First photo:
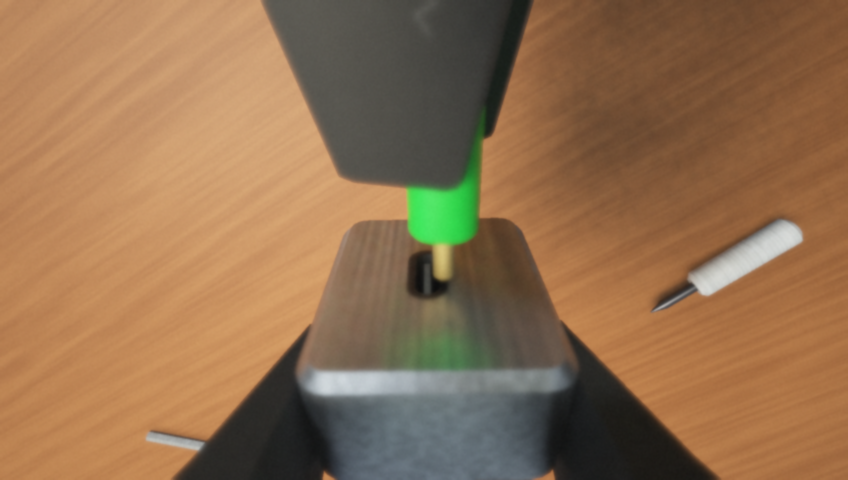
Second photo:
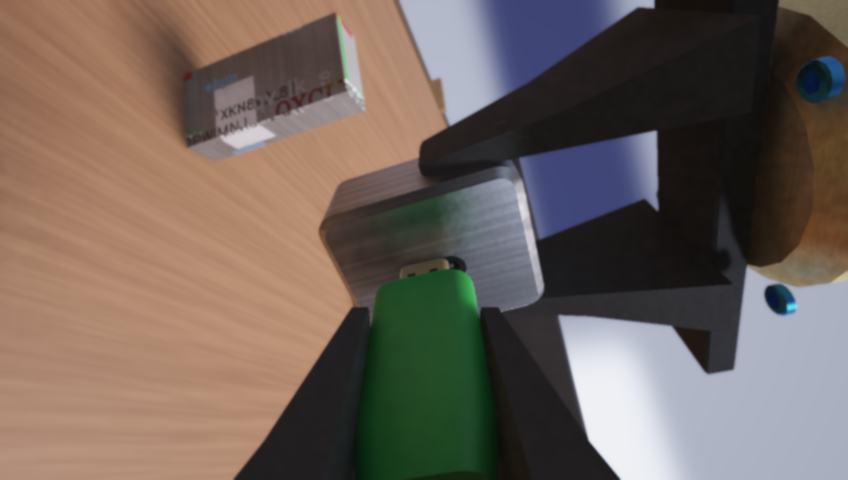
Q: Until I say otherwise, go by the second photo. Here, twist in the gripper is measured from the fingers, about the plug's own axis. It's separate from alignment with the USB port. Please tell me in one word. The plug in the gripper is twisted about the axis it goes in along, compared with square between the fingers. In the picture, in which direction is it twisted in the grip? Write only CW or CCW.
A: CCW

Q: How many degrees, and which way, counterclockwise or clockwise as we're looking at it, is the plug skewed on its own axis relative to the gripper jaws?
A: 15 degrees counterclockwise

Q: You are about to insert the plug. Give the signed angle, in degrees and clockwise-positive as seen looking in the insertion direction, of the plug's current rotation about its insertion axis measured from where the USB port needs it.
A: +2°

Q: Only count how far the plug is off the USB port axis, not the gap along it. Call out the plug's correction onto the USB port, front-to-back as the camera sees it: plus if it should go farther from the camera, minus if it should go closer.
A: +1.7 mm

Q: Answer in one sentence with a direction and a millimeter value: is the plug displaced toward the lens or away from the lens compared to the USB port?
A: It is displaced 1.7 mm toward the lens.

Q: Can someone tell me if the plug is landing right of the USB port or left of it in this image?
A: It's landing left of it.

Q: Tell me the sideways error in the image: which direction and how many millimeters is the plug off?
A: Left, 1.8 mm
